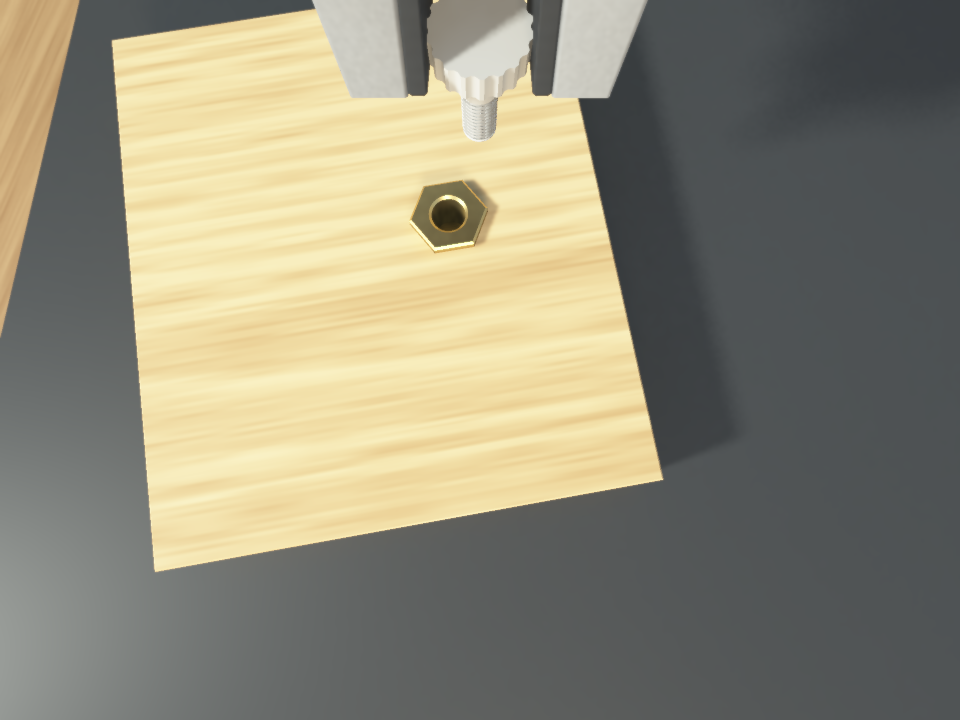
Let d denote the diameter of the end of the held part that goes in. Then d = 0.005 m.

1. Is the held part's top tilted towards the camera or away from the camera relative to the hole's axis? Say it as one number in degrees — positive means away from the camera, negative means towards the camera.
-2
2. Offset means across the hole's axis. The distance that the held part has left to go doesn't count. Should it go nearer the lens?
Yes
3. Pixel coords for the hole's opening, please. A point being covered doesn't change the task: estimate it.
(448, 213)
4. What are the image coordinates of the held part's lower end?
(479, 126)
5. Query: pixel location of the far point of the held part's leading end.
(478, 111)
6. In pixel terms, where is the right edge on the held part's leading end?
(496, 125)
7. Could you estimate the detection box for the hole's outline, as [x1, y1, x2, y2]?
[431, 197, 465, 230]
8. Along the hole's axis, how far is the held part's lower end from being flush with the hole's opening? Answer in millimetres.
26.3 mm
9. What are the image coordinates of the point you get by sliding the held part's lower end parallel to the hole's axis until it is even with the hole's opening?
(479, 205)
